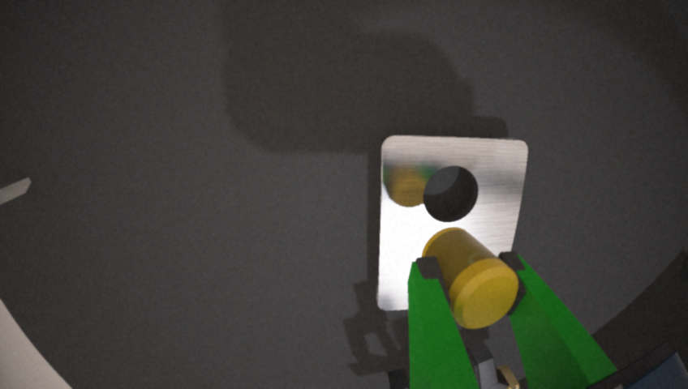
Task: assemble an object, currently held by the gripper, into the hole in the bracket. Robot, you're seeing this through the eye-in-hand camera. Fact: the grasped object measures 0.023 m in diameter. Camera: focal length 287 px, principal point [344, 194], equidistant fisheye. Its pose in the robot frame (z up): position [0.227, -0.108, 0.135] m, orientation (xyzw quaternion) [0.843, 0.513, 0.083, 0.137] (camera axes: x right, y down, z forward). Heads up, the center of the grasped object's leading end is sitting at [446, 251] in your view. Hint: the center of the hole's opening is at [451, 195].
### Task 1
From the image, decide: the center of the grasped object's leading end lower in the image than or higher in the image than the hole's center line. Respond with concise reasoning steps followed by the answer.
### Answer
Leading end at [446, 251], hole at [451, 195]
Gap along the axis ≈ 30.5 mm
Pushed straight in, it lands at [426, 220]
Its miss has a component of 25.5 px down in the image
Scale that way ≈ 1.93 px/mm
Offset = 25.5 / 1.93 = 13.2 mm
So: lower

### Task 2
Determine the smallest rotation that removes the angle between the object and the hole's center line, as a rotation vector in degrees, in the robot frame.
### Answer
[5, 1, 0]

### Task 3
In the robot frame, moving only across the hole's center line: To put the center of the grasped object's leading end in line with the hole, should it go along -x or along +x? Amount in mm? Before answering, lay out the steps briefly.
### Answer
Move right ≈ 11.6 mm, along [0.46, 0.89, 0.00]
Move down in the image ≈ -13.2 mm, along [0.89, -0.46, 0.00]
x: 11.6 × 0.46 + -13.2 × 0.89 = -6.4 mm
So: 6.4 mm -x

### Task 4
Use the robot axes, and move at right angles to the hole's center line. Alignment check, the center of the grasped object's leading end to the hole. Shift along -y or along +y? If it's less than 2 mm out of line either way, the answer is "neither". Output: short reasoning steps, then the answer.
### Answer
Move right ≈ 11.6 mm, along [0.46, 0.89, 0.00]
Move down in the image ≈ -13.2 mm, along [0.89, -0.46, 0.00]
y: 11.6 × 0.89 + -13.2 × -0.46 = 16.4 mm
So: +y

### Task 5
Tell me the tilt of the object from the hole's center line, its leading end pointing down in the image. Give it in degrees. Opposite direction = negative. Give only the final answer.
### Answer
3

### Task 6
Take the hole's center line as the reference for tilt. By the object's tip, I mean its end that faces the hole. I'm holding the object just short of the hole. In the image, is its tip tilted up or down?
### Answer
Down

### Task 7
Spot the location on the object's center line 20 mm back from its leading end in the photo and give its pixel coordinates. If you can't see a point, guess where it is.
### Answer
[468, 276]

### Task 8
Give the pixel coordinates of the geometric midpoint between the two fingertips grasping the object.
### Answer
[464, 266]

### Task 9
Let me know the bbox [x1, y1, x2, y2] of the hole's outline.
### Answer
[423, 165, 478, 222]

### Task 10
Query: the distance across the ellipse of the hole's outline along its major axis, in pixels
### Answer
60

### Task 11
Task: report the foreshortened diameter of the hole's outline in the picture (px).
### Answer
52

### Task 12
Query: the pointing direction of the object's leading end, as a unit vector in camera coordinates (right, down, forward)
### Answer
[-0.08, -0.27, 0.96]

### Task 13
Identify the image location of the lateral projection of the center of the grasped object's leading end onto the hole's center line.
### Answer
[477, 220]

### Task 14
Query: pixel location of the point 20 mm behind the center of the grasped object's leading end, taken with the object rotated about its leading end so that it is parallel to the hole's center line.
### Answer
[463, 279]
